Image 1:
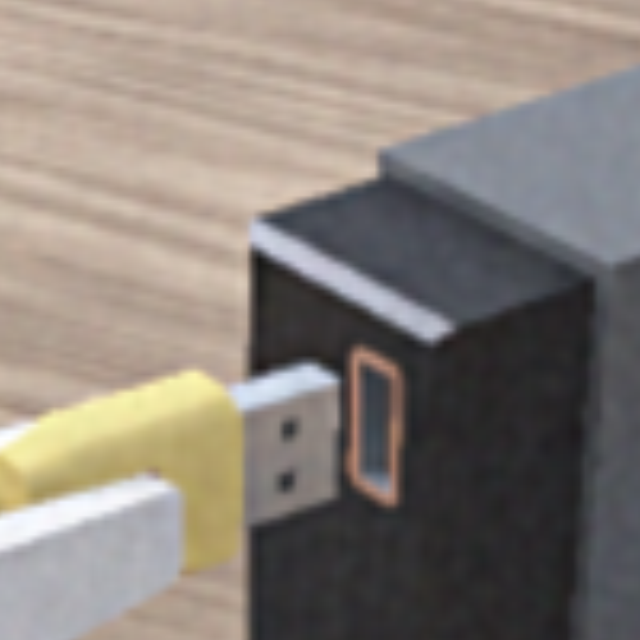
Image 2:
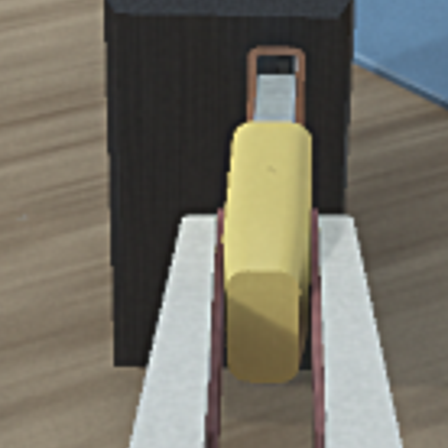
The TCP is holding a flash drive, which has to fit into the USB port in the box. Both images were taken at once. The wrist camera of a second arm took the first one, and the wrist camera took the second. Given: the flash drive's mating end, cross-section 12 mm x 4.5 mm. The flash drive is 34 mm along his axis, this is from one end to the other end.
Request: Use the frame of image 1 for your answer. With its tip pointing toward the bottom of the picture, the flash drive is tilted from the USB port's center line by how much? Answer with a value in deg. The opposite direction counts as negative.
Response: 2
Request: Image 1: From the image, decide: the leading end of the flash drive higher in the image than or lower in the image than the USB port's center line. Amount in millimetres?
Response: 1.3 mm higher
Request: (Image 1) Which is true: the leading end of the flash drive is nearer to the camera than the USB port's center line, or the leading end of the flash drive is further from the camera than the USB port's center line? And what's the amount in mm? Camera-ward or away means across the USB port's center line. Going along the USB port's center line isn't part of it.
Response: 1.0 mm nearer
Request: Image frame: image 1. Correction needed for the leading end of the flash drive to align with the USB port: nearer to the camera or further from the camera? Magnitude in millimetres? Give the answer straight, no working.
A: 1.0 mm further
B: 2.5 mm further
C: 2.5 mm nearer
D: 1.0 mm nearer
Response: A
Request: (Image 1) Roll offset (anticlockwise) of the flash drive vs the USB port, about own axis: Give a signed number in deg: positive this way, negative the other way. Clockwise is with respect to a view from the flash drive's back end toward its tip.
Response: 1
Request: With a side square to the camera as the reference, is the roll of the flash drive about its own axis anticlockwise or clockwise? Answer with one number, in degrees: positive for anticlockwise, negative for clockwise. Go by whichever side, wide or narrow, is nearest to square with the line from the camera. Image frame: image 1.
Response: -32
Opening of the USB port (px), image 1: [375, 426]
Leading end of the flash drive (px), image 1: [324, 430]
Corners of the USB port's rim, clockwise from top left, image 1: [360, 357], [393, 376], [389, 495], [357, 475]
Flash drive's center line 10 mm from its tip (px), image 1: [234, 459]
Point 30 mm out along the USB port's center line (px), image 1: [111, 523]
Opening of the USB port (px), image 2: [275, 96]
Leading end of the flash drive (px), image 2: [276, 116]
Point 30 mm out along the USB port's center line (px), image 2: [275, 271]
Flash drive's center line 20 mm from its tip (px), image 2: [269, 231]
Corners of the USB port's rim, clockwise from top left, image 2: [256, 54], [296, 54], [294, 138], [255, 137]
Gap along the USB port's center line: 6.1 mm
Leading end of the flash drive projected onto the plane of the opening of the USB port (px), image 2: [276, 85]
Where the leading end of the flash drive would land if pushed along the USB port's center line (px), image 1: [376, 411]
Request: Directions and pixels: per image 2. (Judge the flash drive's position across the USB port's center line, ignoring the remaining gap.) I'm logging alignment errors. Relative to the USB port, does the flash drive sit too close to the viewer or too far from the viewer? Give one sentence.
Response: It sits too close to the viewer.
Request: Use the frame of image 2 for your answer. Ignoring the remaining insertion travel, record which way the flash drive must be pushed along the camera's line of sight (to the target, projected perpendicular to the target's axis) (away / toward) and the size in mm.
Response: Away, 1.7 mm
